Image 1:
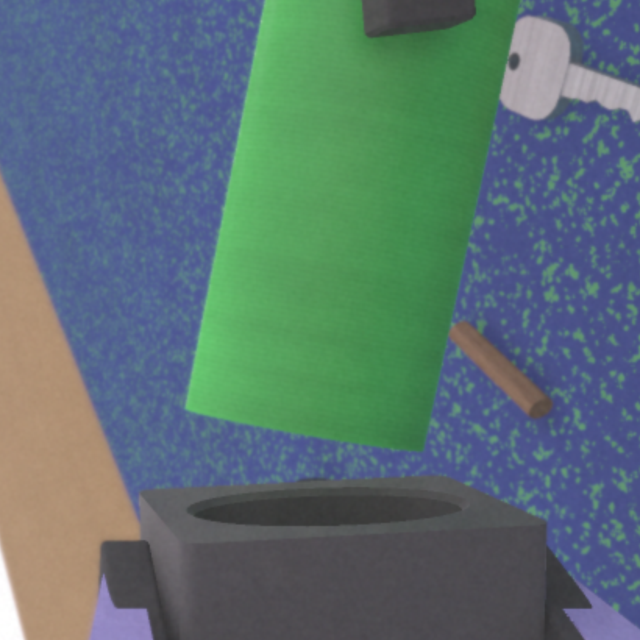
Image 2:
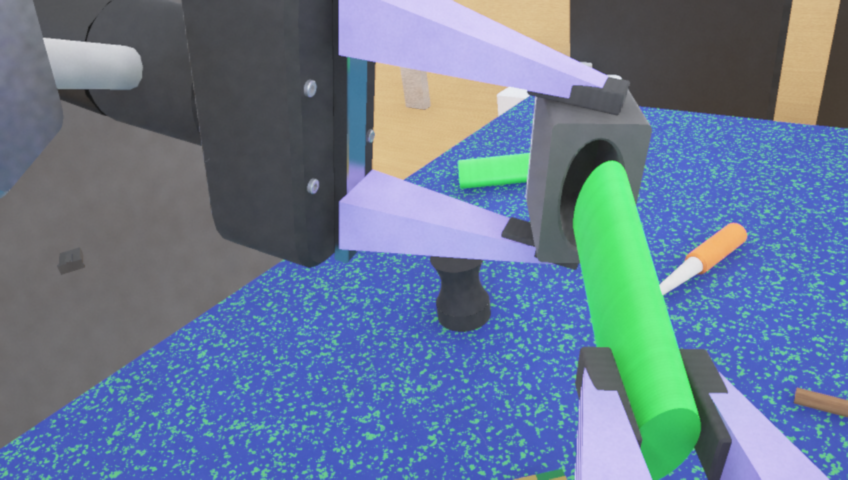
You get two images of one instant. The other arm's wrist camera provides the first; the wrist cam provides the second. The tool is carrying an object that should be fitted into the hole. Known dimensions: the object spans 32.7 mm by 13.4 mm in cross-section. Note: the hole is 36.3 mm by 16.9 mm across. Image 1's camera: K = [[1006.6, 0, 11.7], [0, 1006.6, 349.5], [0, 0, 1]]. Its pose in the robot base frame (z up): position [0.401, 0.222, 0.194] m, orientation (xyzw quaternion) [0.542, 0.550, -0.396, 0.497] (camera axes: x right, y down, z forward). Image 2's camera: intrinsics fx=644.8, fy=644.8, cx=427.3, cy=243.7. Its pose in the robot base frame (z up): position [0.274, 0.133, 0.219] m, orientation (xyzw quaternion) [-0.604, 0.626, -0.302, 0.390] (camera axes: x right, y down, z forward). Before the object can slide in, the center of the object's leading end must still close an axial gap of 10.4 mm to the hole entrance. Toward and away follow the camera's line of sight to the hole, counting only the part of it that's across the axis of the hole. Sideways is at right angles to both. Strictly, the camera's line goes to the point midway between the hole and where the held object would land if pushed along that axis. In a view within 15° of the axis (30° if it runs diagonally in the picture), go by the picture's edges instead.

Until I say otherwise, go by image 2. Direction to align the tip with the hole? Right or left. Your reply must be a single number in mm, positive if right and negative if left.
-1.4
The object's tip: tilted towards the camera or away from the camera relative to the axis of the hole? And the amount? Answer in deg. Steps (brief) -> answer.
Tip at [599, 208]
50 mm back along its center line: [638, 365]
If it were straight, that would be at [646, 332]
The difference has a component of 32.7 px away from the camera
At about 3.37 px/mm, that's 32.7 / 3.37 = 9.7 mm
Its rear end leans asin(9.7 / 50) = 11° that way, so its tip points towards the camera
So: 11 deg towards
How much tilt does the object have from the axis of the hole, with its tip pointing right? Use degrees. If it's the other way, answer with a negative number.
4
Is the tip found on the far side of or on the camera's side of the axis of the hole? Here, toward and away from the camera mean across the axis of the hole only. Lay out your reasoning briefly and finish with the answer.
Image 2: tip at [599, 208], hole at [590, 198]
Image 1: tip at [304, 429], hole at [327, 505]
Let g be the gap along the axis, d the offset away from image 2's camera, and s the offset to the right in image 2
s ≈ 1.4 mm
In image 2 it looks 3.3 mm out along the axis: 0.54 g + 0.84 d - 0.01 s = 3.3
In image 1 it looks 9.8 mm out along the axis: 0.97 g + 0.18 d + 0.18 s = 9.8
Solving: g = 10.3 mm, d = -2.7 mm
So: Camera's side
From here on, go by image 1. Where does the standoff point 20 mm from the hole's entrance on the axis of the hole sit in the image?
[327, 356]
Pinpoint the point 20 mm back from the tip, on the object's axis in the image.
[335, 280]
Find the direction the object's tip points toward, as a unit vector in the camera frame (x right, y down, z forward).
[-0.18, 0.98, 0.08]
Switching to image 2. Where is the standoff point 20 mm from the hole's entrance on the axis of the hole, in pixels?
[604, 237]
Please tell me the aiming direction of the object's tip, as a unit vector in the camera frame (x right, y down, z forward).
[0.02, -0.73, 0.69]
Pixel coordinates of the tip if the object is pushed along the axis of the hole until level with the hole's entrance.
[592, 189]
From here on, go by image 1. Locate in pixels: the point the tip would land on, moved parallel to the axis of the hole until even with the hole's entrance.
[304, 506]
